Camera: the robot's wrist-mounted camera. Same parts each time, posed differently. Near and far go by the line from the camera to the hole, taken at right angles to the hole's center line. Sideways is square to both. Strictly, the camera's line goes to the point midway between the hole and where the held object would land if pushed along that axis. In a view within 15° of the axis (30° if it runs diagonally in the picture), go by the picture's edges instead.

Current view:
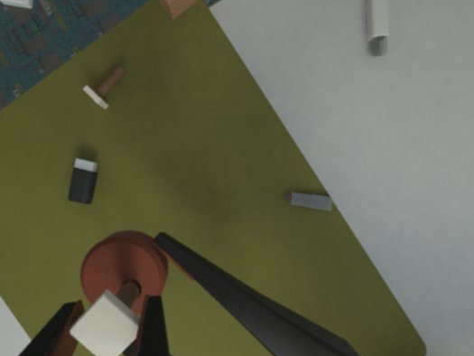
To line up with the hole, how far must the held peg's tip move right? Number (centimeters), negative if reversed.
0.00

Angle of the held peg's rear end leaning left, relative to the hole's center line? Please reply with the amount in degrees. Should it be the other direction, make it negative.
0

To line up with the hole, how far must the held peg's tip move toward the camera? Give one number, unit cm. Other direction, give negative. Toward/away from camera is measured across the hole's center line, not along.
0.00

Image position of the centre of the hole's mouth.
(131, 289)

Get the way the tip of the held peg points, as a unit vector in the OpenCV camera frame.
[-0.01, -0.13, 0.99]

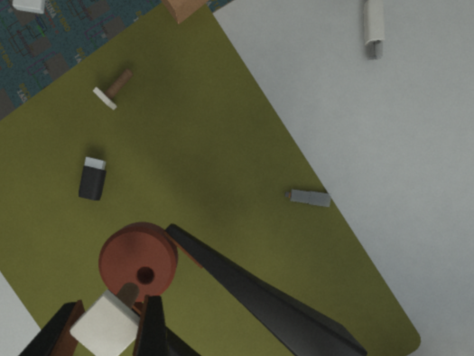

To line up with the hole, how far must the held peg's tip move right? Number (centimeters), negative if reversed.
+0.23

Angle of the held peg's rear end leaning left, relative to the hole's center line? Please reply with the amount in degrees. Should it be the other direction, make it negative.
0

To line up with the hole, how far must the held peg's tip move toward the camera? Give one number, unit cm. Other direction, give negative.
+0.39

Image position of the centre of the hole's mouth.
(145, 275)

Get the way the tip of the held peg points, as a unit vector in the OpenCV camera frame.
[-0.01, -0.13, 0.99]

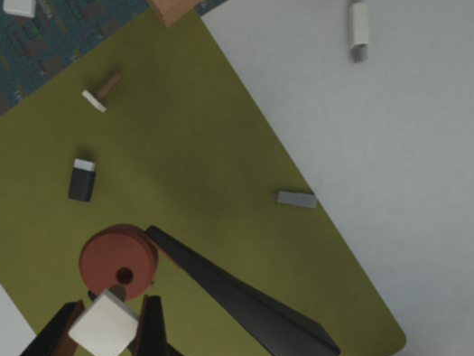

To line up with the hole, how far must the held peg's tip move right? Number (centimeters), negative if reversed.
-0.17

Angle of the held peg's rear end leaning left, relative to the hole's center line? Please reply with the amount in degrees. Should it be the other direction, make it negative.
-9

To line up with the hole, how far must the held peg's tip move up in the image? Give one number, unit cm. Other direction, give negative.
+0.14

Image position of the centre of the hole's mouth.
(124, 275)

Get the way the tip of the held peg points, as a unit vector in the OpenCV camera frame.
[-0.17, -0.10, 0.98]

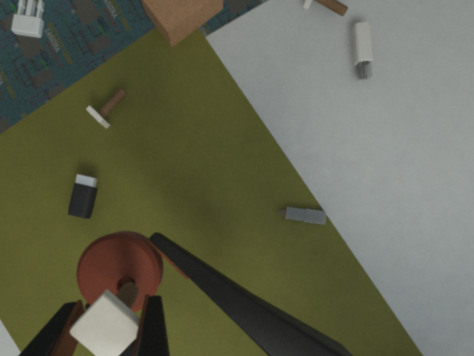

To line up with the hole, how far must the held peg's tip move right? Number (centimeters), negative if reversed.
-0.31

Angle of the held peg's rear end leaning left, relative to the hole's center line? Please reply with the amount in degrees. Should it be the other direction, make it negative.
0

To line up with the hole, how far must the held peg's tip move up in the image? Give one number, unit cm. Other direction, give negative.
+0.11

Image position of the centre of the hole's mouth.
(126, 285)

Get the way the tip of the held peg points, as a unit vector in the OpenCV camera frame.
[-0.01, -0.13, 0.99]
